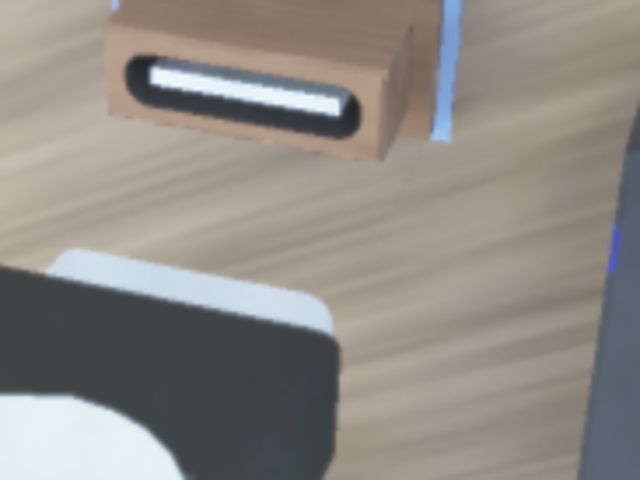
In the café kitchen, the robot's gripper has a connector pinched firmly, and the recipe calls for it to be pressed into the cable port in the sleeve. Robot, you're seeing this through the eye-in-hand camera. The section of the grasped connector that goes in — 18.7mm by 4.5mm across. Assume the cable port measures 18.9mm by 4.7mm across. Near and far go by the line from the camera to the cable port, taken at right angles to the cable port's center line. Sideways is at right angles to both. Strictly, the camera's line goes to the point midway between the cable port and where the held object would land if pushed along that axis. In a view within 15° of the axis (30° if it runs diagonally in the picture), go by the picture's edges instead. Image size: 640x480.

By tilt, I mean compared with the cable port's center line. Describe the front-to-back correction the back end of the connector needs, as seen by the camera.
Leaning away from the camera
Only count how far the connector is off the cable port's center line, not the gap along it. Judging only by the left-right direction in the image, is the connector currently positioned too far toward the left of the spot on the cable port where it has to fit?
No
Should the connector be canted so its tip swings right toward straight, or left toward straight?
Left
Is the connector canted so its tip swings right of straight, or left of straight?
Right
